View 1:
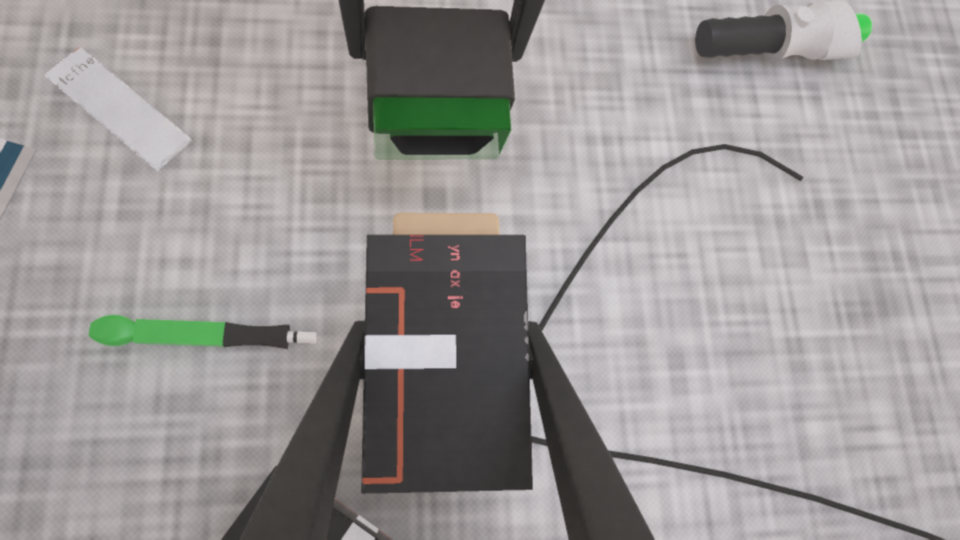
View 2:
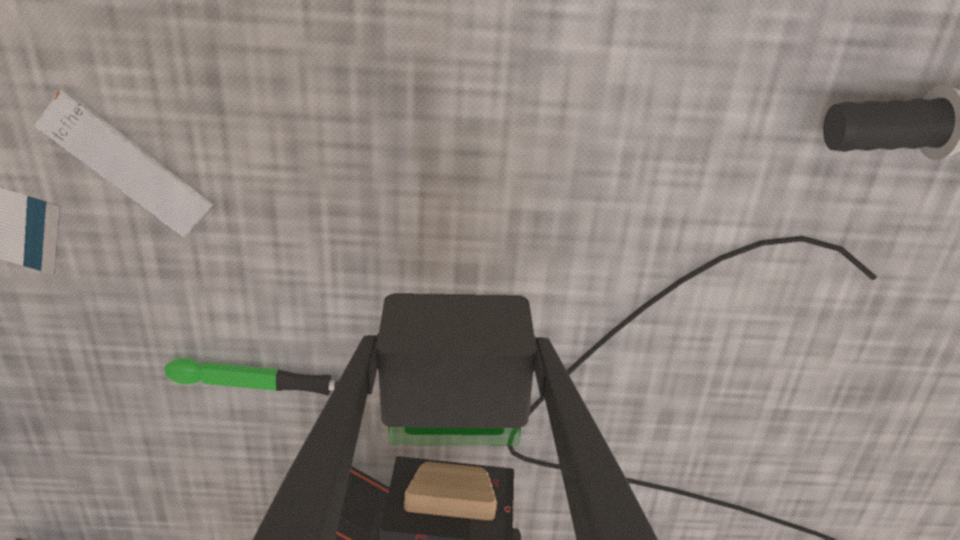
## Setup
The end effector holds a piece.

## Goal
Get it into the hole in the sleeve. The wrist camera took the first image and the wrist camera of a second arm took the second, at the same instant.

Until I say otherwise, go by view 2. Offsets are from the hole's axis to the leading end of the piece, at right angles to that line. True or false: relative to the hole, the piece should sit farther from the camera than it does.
True
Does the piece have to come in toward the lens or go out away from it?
out
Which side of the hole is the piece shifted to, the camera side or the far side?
The camera side, 4.3 mm.
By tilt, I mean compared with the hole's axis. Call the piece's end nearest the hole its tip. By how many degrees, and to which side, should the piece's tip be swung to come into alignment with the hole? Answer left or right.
3 degrees, left
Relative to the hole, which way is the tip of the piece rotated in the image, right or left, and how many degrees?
Right, 3 degrees
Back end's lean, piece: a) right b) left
b
